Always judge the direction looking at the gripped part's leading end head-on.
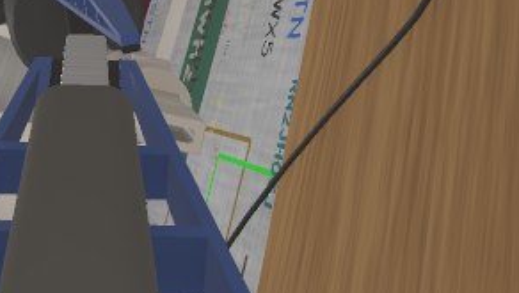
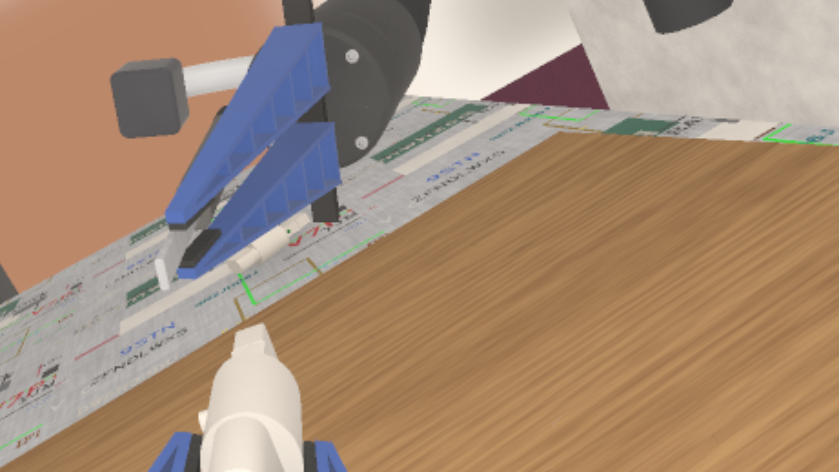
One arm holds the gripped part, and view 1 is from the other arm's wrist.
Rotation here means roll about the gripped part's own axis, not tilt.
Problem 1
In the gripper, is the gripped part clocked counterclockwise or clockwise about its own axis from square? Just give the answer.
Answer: Clockwise
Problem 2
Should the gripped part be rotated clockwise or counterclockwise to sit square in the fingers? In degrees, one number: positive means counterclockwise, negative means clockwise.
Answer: 24
